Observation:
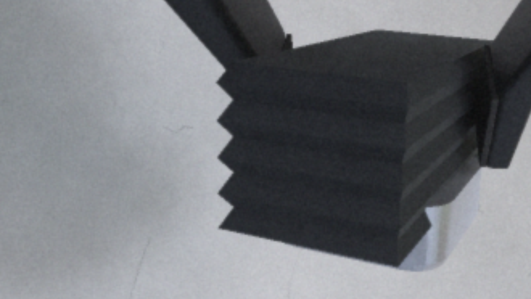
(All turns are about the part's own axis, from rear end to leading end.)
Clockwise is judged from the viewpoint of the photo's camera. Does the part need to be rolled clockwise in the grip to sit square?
no
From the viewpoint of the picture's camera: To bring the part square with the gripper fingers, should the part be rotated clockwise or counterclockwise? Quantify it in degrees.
20° counterclockwise
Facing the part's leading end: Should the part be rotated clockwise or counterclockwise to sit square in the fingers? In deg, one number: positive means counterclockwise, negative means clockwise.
-20
